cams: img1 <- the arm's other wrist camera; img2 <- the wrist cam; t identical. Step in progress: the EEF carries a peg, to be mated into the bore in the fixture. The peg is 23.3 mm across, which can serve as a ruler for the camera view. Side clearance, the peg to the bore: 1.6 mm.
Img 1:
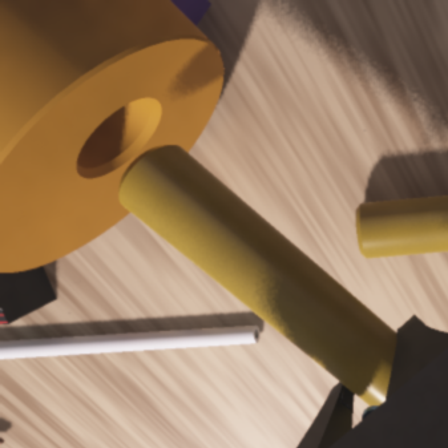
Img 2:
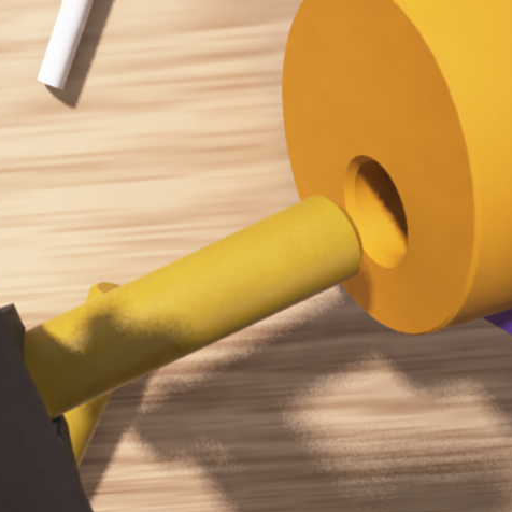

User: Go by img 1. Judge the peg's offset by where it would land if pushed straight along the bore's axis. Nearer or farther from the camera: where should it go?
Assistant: farther
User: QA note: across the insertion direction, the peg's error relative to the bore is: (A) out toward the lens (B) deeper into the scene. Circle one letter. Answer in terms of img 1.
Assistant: A
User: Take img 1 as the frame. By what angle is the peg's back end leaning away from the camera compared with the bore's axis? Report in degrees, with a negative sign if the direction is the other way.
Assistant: -9
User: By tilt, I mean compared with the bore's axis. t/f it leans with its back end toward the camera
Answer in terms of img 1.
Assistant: true
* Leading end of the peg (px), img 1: (148, 172)
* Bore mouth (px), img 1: (121, 139)
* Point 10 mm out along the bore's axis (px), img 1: (152, 165)
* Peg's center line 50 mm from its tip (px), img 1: (287, 288)
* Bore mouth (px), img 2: (373, 212)
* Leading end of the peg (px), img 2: (337, 234)
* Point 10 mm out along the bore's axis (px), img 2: (334, 225)
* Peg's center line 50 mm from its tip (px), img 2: (159, 317)
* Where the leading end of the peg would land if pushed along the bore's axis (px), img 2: (385, 218)
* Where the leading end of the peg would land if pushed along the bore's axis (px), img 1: (109, 139)
